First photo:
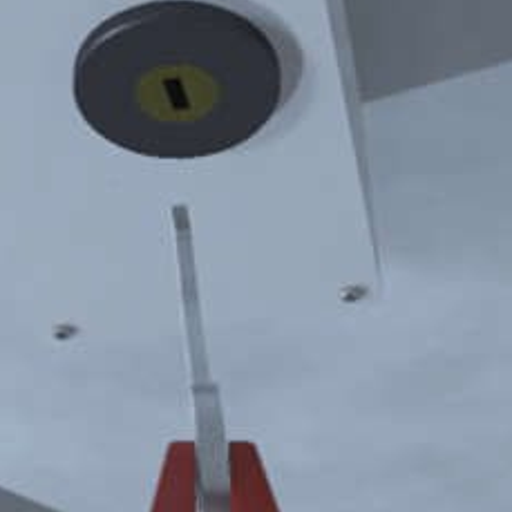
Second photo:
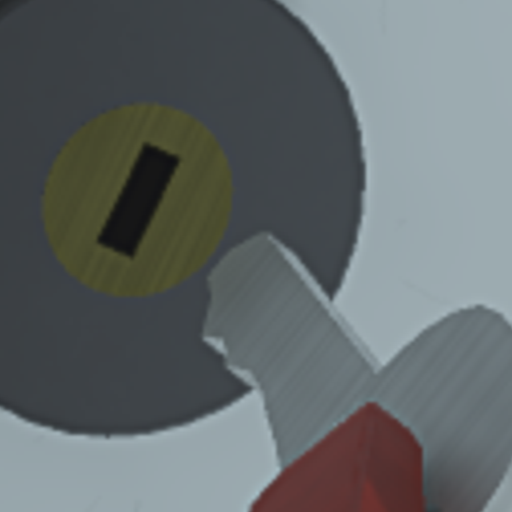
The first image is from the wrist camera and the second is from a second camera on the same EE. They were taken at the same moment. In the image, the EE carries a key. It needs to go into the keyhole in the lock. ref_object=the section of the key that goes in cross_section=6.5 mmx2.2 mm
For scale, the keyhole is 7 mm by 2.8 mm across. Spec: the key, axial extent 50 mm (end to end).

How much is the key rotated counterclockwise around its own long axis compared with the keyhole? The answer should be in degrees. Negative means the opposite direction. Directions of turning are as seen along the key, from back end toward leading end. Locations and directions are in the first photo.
-14
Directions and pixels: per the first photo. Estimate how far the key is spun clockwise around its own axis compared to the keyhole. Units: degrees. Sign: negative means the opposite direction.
14
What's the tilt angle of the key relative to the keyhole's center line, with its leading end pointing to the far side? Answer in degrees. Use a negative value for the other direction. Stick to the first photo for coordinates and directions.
3
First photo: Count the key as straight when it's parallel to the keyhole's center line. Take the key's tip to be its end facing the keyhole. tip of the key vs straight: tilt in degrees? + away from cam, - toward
+3°
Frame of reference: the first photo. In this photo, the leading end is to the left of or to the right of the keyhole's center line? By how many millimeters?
0 mm
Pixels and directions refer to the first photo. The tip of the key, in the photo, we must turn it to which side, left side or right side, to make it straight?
right
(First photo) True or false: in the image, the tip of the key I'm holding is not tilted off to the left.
False
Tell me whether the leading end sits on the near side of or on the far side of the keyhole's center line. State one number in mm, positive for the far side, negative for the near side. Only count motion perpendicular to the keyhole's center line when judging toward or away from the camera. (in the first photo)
1
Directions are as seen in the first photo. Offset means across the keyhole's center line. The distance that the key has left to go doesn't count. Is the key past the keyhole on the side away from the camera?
Yes
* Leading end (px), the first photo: (179, 209)
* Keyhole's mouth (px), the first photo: (176, 93)
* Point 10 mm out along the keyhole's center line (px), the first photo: (176, 145)
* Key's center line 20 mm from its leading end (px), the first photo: (192, 326)
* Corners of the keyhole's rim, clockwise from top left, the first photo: (161, 79), (180, 76), (191, 108), (173, 111)
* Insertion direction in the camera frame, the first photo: [0.00, -0.83, 0.56]
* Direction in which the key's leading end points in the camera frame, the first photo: [-0.09, -0.80, 0.59]
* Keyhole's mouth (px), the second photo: (138, 200)
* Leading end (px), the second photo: (232, 275)
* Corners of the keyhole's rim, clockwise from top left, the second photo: (144, 141), (181, 157), (132, 258), (95, 242)
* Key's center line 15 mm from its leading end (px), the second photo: (284, 350)
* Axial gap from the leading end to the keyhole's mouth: 21 mm
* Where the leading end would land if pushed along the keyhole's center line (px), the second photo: (143, 185)
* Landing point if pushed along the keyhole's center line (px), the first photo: (179, 98)
